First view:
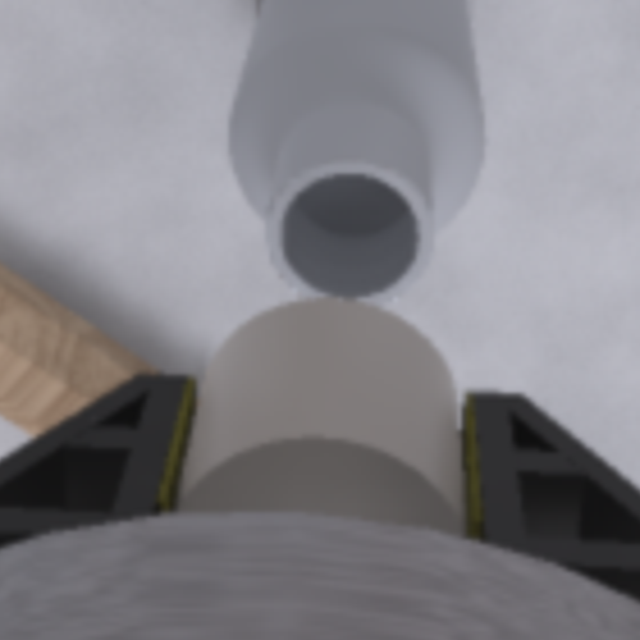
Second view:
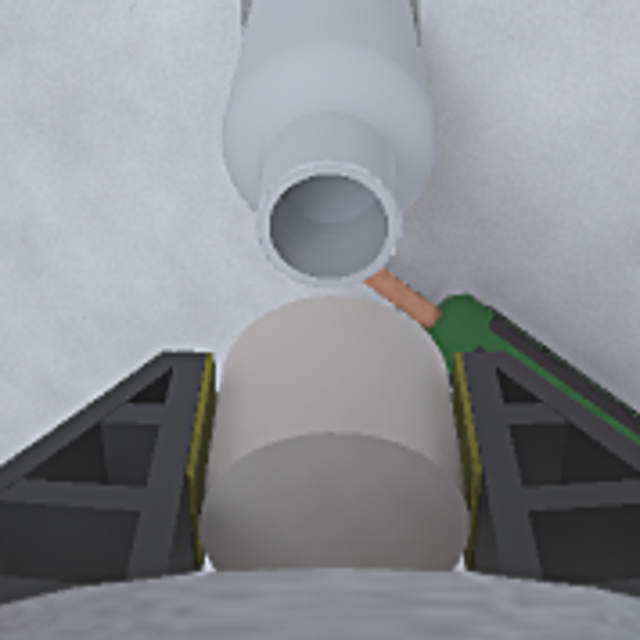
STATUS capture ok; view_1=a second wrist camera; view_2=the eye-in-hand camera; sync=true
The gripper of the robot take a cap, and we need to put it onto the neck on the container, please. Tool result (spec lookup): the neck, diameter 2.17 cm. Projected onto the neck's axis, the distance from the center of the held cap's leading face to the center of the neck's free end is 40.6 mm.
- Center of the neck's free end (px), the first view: [349, 237]
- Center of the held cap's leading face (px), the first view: [329, 409]
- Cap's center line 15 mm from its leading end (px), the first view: [322, 497]
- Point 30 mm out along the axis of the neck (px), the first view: [341, 357]
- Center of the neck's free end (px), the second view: [328, 227]
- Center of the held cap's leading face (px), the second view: [334, 389]
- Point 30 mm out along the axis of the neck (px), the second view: [327, 339]
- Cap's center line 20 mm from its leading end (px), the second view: [334, 502]
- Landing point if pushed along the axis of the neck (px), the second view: [334, 228]
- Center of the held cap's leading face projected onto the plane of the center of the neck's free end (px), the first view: [343, 236]

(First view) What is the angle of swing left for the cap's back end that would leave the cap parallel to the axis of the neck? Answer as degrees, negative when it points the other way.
0

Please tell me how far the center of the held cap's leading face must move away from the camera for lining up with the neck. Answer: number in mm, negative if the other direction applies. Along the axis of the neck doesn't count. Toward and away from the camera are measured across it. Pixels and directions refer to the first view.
0.0

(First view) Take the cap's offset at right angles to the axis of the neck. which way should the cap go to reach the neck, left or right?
right

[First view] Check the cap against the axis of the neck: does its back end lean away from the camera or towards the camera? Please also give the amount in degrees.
0°
